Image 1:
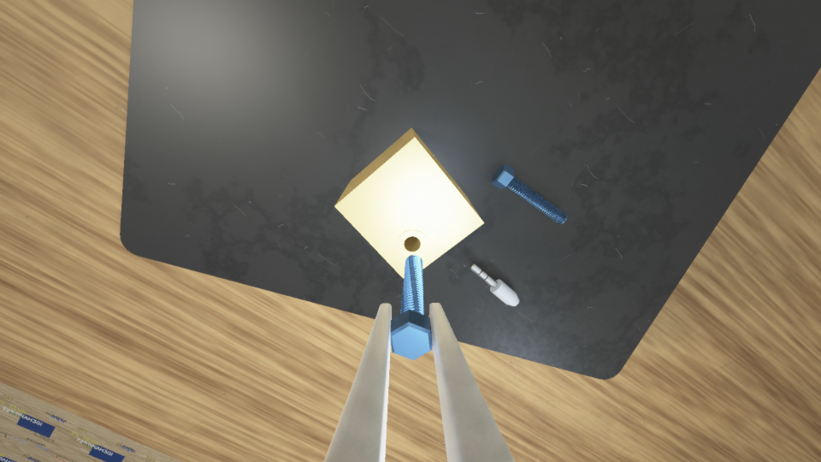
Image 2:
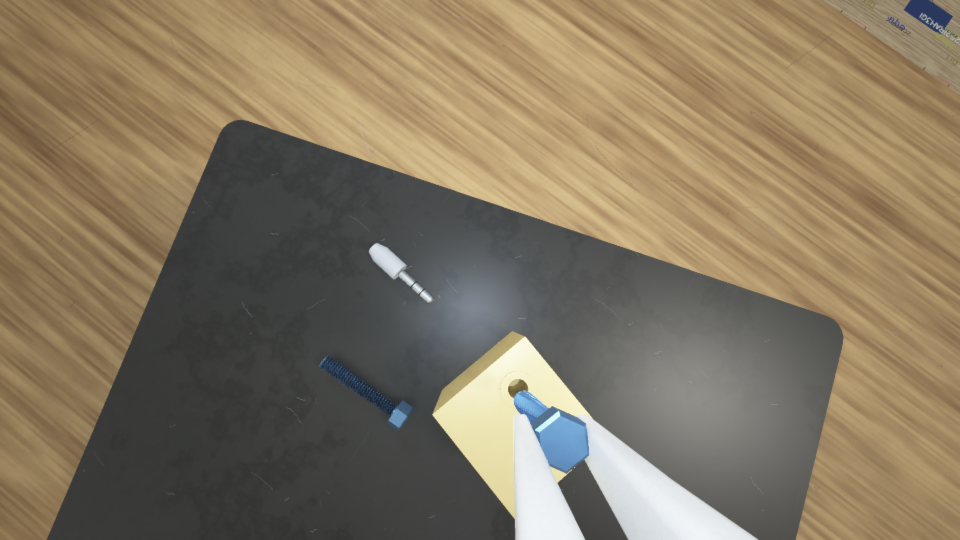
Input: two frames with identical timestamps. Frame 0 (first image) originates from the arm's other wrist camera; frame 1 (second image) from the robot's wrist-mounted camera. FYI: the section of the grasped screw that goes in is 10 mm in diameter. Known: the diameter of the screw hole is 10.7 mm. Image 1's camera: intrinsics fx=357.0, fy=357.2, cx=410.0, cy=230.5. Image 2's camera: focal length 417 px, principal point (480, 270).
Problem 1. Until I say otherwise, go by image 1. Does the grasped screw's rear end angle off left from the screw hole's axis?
Yes
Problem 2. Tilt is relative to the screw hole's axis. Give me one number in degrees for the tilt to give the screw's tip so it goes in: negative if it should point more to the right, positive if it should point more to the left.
+2.9°
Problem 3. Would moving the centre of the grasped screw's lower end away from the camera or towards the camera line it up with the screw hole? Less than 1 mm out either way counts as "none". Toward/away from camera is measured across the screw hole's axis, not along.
none
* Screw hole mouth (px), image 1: (412, 244)
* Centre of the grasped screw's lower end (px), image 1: (414, 262)
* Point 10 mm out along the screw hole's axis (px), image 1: (412, 250)
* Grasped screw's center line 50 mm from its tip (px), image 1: (412, 315)
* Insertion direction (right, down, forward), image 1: [-0.02, -0.35, 0.94]
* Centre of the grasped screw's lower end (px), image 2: (524, 401)
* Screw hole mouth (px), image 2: (518, 389)
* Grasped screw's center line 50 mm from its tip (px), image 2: (549, 428)
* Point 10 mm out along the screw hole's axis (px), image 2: (520, 392)
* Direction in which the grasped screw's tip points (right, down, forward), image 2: [-0.07, 0.13, 0.99]
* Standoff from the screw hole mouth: 27 mm
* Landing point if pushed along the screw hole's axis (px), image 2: (517, 390)
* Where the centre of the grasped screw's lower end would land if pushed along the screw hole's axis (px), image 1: (412, 243)
